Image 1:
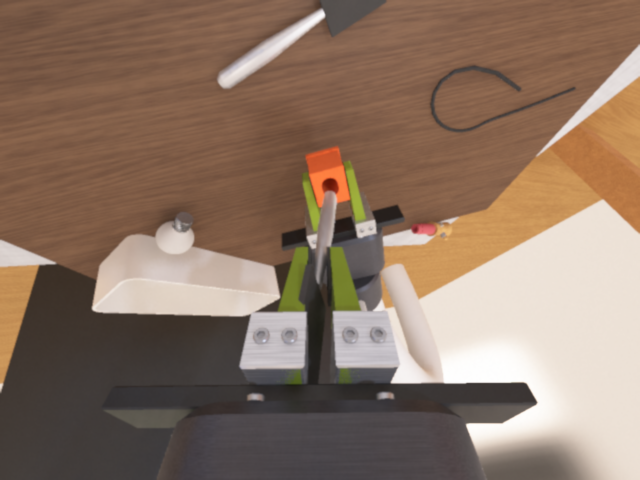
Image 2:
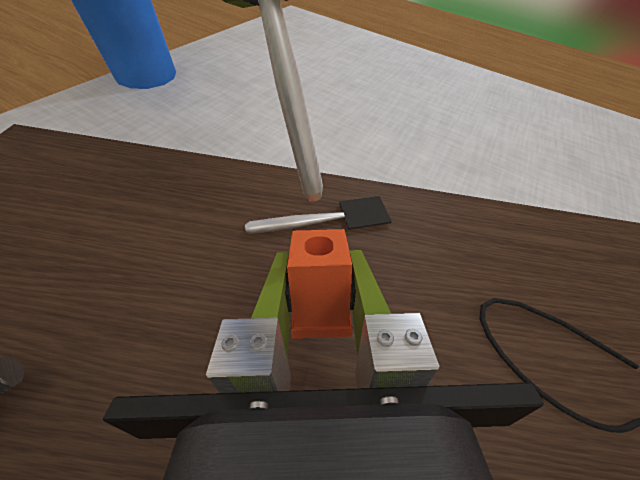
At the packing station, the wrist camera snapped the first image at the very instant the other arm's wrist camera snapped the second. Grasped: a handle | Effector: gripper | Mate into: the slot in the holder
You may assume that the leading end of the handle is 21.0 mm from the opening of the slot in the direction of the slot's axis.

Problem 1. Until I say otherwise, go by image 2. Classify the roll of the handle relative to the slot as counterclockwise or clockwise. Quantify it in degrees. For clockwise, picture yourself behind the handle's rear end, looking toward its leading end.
clockwise, 2°

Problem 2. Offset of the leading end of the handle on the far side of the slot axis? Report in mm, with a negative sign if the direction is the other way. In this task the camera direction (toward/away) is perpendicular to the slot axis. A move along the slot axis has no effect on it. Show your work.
Image 2: leading end at (315,197), slot at (319,245)
Image 1: leading end at (330,195), slot at (330,187)
Let g be the gap along the axis, d the offset away from image 2's camera, and s the offset to the right in image 2
s ≈ -0.9 mm
In image 2 it looks 19.9 mm out along the axis: 0.84 g + 0.54 d = 19.9
In image 1 it looks 5.3 mm out along the axis: 0.43 g - 0.9 d - 0.01 s = 5.3
Solving: g = 21.0 mm, d = 4.2 mm
Answer: 4.2

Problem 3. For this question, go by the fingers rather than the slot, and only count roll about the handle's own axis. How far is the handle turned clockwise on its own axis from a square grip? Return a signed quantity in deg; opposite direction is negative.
-12

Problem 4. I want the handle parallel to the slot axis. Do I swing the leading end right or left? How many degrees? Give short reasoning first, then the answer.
Leading end at (315,197)
50 mm back along its center line: (281,52)
If it were straight, that would be at (309,48)
The difference has a component of 28.8 px left
At about 3.19 px/mm, that's 28.8 / 3.19 = 9.0 mm
Its rear end leans asin(9.0 / 50) = 10° that way, so its leading end points right
Answer: left, 10°
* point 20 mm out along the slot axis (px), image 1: (333,199)
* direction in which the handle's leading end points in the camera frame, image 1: [0.11, -0.63, 0.77]
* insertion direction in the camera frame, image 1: [-0.07, -0.59, 0.80]
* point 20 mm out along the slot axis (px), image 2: (317,203)
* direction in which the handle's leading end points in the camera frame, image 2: [0.20, 0.83, 0.52]
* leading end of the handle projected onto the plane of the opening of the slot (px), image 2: (316,240)
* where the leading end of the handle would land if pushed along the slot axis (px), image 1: (328,183)
